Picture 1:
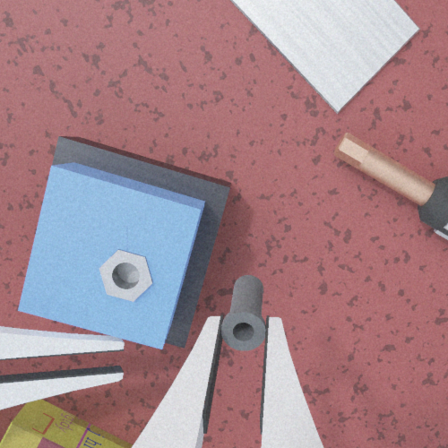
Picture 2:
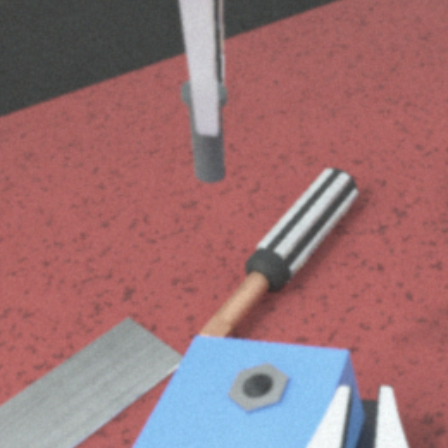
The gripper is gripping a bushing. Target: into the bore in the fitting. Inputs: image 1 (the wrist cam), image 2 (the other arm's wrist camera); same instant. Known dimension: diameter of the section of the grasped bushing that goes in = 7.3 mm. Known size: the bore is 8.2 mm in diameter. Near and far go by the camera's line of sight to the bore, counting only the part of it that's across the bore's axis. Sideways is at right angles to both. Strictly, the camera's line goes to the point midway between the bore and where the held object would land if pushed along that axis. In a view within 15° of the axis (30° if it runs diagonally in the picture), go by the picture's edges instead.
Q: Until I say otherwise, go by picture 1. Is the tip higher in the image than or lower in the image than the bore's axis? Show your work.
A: Tip at (248, 288), bore at (125, 275)
Gap along the axis ≈ 39.2 mm
Pushed straight in, it lands at (246, 262)
Its miss has a component of 12.6 px up in the image
Scale that way ≈ 3.29 px/mm
Offset = 12.6 / 3.29 = 3.8 mm
=> higher
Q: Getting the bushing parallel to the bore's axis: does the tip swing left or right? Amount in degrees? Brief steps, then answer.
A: Tip at (248, 288)
20 mm back along its center line: (243, 328)
If it were straight, that would be at (250, 306)
The difference has a component of 6.3 px left
At about 4.51 px/mm, that's 6.3 / 4.51 = 1.4 mm
Its tail end leans asin(1.4 / 20) = 4° that way, so its tip points right
=> left, 4°
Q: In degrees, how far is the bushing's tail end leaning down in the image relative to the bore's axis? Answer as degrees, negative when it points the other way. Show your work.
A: Tip at (248, 288)
20 mm back along its center line: (243, 328)
If it were straight, that would be at (250, 306)
The difference has a component of 22.5 px down in the image
At about 4.37 px/mm, that's 22.5 / 4.37 = 5.1 mm
Its tail end leans asin(5.1 / 20) = 15° that way, so its tip points up in the image
=> 15
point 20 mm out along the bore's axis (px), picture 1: (114, 289)
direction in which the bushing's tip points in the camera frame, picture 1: [0.02, -0.47, 0.88]
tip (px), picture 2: (210, 173)
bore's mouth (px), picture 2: (257, 385)
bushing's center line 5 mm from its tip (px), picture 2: (209, 156)
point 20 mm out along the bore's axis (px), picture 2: (235, 330)
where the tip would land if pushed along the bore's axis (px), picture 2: (253, 292)
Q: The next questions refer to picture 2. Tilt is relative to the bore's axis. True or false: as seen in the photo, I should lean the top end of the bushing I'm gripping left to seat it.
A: True
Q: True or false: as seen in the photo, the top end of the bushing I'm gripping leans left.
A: False
